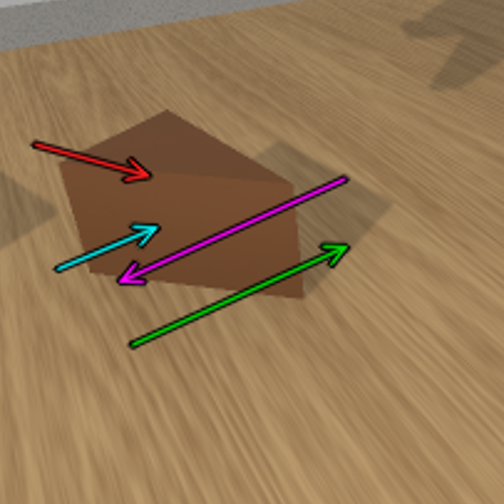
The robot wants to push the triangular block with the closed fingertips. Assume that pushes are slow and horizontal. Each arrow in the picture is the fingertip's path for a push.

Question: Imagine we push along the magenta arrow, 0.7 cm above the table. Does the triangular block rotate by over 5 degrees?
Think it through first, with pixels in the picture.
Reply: The push goes from (344, 179) to (121, 281).
In the picture, it goes mostly left.
The center of mass is at (180, 205). Projected to the push's height, it's at (186, 236).
The push's line passes below the center of mass.
Pushing left, below the center of mass, turns it clockwise.
Answer: Yes.
